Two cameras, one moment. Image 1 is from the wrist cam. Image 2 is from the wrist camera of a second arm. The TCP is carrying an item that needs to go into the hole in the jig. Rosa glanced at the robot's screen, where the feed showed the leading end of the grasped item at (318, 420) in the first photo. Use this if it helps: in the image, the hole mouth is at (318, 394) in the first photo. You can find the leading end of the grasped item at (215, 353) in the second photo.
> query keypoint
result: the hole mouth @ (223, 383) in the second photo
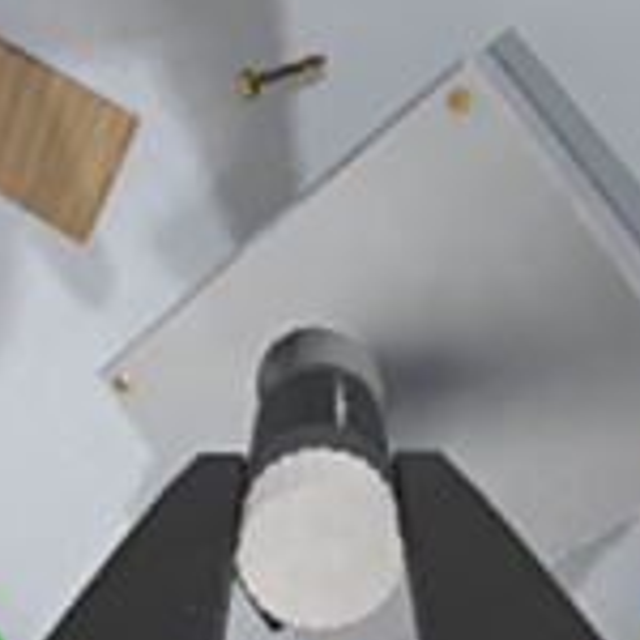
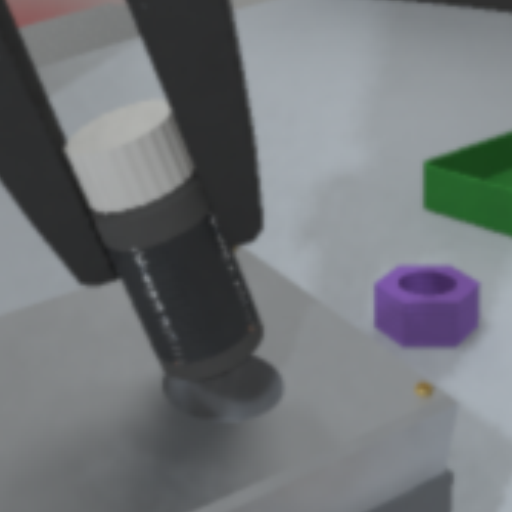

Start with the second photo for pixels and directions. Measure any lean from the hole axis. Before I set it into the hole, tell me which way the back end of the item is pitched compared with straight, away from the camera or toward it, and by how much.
Away from the camera by 2°
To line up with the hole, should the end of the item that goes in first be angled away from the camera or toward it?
away
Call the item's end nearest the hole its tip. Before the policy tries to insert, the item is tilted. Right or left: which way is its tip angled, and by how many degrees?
Right, 22 degrees
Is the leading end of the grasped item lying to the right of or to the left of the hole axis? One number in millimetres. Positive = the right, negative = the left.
-2
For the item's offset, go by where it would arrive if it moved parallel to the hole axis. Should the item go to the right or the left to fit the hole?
It should go to the right.
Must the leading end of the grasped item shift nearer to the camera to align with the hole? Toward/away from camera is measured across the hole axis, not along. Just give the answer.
yes
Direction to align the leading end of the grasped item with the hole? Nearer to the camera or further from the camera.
nearer
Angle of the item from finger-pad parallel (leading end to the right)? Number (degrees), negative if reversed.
0
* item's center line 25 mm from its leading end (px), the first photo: (319, 476)
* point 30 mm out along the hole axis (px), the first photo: (247, 449)
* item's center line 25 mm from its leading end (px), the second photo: (171, 250)
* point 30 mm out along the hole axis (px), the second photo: (229, 256)
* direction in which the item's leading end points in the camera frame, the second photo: [0.32, 0.77, 0.55]
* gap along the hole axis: 5 mm
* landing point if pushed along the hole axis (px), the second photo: (214, 374)
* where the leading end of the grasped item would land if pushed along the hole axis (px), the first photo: (329, 411)
